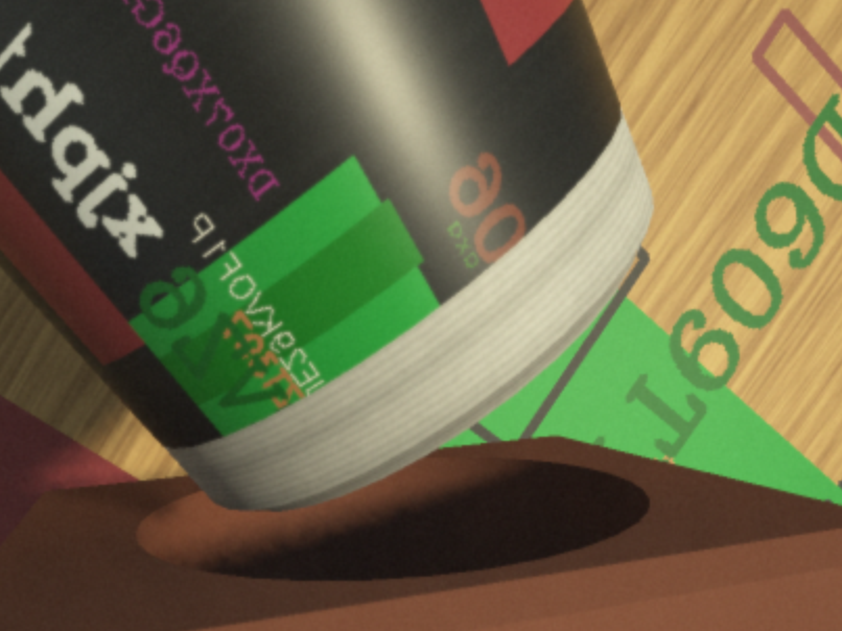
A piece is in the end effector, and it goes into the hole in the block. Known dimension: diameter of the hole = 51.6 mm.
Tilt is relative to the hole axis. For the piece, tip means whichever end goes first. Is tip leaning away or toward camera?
away
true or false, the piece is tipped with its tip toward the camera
false
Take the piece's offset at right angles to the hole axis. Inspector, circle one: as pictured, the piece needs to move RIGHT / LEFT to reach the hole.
Left
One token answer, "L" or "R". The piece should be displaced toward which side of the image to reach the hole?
L
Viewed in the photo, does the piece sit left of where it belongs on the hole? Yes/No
No
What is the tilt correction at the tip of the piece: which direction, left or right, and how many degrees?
Left, 29°
